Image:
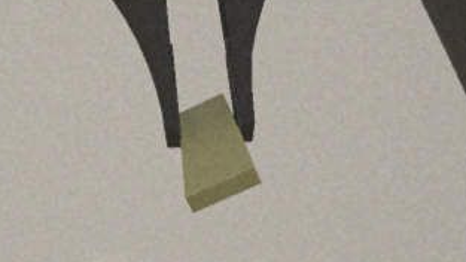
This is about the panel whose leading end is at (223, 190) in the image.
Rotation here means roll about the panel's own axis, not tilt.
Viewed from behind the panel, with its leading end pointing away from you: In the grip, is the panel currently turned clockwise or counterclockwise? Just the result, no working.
clockwise
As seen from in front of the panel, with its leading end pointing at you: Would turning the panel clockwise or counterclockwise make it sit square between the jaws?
clockwise
